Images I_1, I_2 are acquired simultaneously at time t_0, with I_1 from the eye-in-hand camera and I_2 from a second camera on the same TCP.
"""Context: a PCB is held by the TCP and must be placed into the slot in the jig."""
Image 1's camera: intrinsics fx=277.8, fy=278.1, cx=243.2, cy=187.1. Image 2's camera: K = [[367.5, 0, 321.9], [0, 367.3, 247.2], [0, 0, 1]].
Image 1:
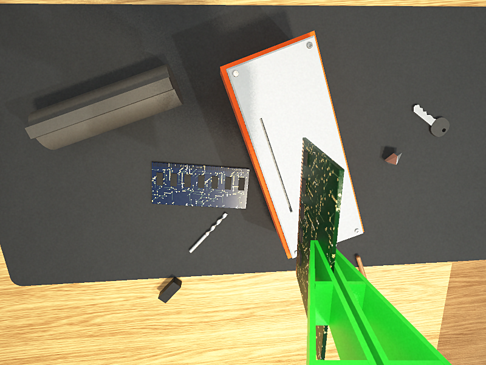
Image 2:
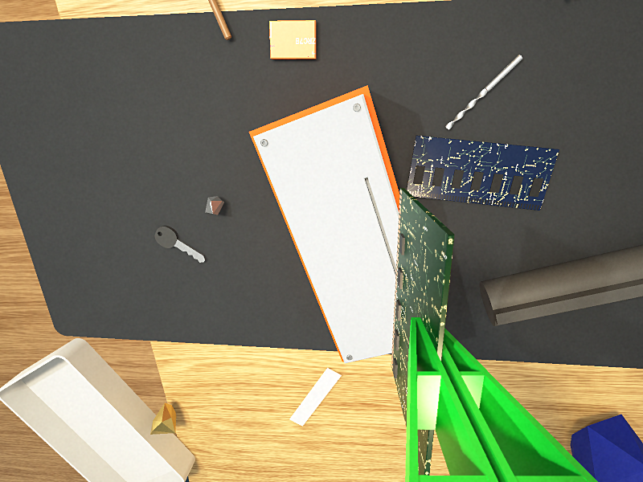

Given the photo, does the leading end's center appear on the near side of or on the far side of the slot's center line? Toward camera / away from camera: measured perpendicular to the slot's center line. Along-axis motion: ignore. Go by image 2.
near side

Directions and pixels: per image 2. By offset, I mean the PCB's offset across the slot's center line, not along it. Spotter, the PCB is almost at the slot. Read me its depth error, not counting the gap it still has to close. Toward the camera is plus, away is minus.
+7.6 mm

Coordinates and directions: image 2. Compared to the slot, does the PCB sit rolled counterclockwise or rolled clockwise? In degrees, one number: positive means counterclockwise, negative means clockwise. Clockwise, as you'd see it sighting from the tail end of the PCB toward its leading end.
-19

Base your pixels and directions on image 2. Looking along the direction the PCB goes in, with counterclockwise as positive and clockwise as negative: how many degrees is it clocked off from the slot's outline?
-19°
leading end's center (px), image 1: (300,211)
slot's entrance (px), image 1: (276,167)
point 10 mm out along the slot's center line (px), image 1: (279,170)
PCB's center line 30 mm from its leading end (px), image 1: (311,237)
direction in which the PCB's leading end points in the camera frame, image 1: [0.02, -0.33, 0.94]
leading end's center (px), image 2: (396,284)
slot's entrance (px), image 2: (386,241)
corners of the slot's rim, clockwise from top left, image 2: (365,181), (368,180), (405,294), (402,295)
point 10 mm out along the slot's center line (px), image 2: (386,246)
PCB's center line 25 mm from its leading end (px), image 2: (408,313)
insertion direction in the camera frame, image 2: [0.11, -0.36, 0.92]
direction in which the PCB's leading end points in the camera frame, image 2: [0.02, -0.33, 0.94]
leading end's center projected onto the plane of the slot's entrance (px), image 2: (387,229)
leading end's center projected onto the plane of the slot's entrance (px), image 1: (275,177)
